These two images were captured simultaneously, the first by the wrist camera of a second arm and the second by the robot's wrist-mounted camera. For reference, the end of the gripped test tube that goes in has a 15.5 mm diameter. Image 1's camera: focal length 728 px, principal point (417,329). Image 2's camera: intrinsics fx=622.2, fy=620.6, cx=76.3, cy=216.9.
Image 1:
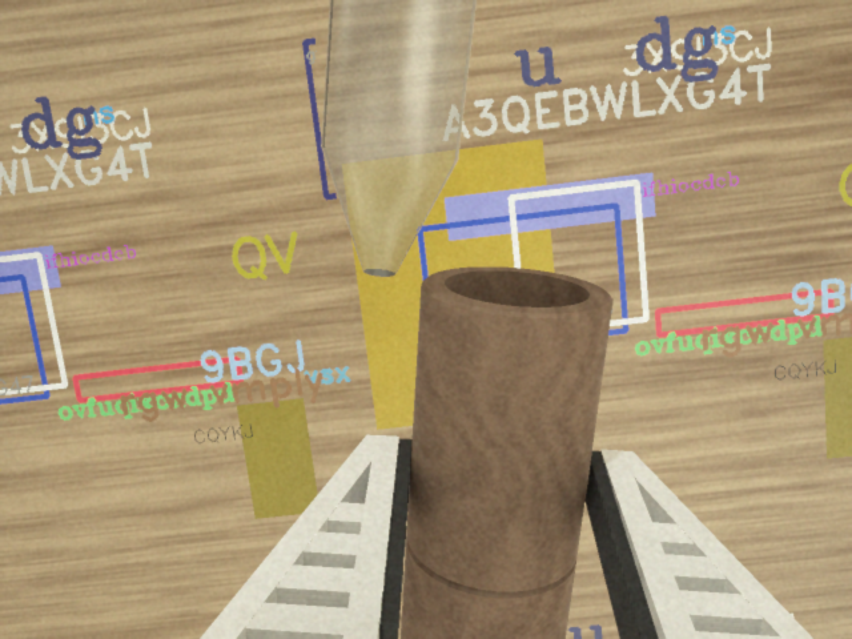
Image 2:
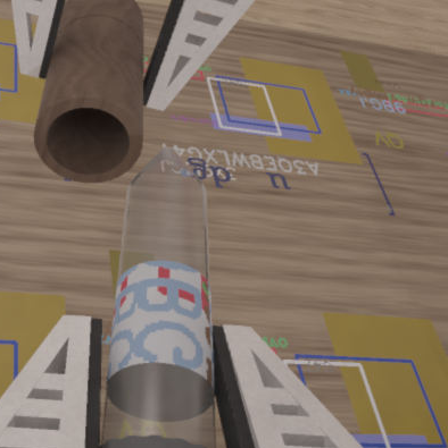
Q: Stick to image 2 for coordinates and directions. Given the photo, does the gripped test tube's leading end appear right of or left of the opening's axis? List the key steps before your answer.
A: Tip at (167,154), opening at (87,142)
Gap along the axis ≈ 1.6 mm
Pushed straight in, it lands at (167,149)
Its miss has a component of 79.7 px right
Scale that way ≈ 4.67 px/mm
Offset = 79.7 / 4.67 = 17.1 mm
Final answer: right
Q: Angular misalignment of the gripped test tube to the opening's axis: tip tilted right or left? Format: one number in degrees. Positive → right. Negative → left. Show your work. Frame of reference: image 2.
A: Tip at (167,154)
50 mm back along its center line: (161,349)
If it were straight, that would be at (175,352)
The difference has a component of 14.6 px left
At about 6.55 px/mm, that's 14.6 / 6.55 = 2.2 mm
Its back end leans asin(2.2 / 50) = 3° that way, so its tip points right
Final answer: 3
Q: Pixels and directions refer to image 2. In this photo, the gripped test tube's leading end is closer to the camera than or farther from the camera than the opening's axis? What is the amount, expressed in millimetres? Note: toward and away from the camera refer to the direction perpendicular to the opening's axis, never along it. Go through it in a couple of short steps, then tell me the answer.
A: Image 2: tip at (167,154), opening at (87,142)
Image 1: tip at (379,272), opening at (516,287)
Let g be the gap along the axis, d the offset away from image 2's camera, and s the offset to the right in image 2
s ≈ 17.1 mm
In image 2 it looks 0.6 mm out along the axis: 0.6 g + 0.8 d - 0.08 s = 0.6
In image 1 it looks 0.3 mm out along the axis: 0.97 g + 0.22 d - 0.09 s = 0.3
Solving: g = 1.6 mm, d = 1.3 mm
Final answer: farther, 1.3 mm
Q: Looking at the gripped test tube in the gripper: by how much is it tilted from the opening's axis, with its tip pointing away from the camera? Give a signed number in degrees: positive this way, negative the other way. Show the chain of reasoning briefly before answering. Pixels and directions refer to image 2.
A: Tip at (167,154)
50 mm back along its center line: (161,349)
If it were straight, that would be at (175,352)
The difference has a component of 2.2 px closer to the camera
At about 3.78 px/mm, that's 2.2 / 3.78 = 0.6 mm
Its back end leans asin(0.6 / 50) = 1° that way, so its tip points farther from the camera
Final answer: 1
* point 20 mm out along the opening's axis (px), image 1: (532,119)
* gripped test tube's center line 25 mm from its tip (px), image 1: (399,49)
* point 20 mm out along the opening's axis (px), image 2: (80,204)
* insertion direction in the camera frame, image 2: [0.08, -0.69, 0.72]
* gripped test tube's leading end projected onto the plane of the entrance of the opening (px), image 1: (378,285)
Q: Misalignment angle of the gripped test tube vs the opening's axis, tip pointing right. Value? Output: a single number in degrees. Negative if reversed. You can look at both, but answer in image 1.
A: -3
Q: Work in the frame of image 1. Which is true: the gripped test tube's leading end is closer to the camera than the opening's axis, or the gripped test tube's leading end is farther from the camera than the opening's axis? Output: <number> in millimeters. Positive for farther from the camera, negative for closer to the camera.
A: -3.8
